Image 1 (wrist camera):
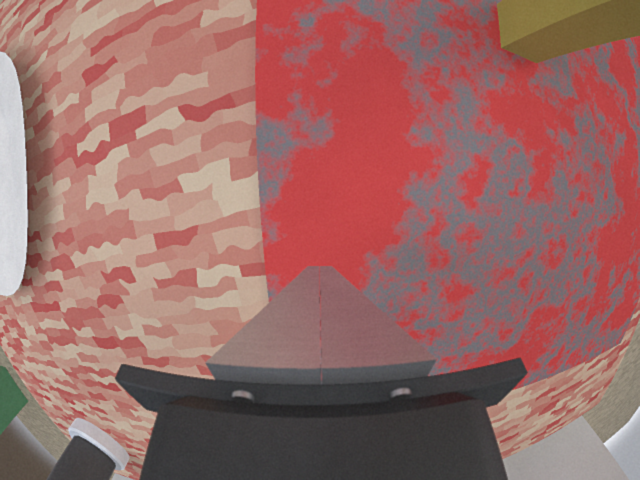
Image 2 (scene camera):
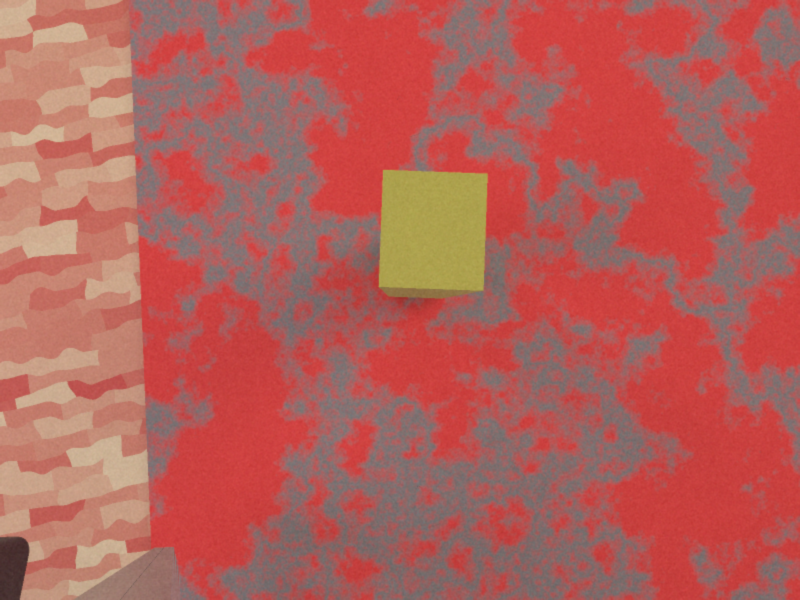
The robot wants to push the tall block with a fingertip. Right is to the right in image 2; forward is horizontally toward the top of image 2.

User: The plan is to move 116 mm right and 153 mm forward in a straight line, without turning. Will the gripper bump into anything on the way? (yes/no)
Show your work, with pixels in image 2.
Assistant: Path of the gripper's tip: [167, 560] to [429, 215]
Height above the table: 37 mm to 37 mm
After 141 mm, a finger hits the tall block at [385, 292].
Answer: yes
